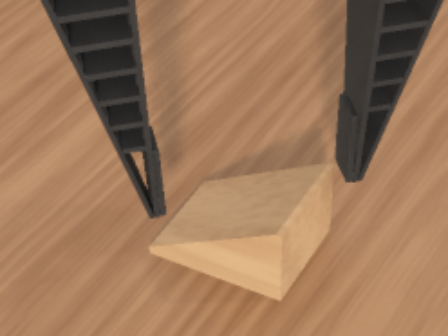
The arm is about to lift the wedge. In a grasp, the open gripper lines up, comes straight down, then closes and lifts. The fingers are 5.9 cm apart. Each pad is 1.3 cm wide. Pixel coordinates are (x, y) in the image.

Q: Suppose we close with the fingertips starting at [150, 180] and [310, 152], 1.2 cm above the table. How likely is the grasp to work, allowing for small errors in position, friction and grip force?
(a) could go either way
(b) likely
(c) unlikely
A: c
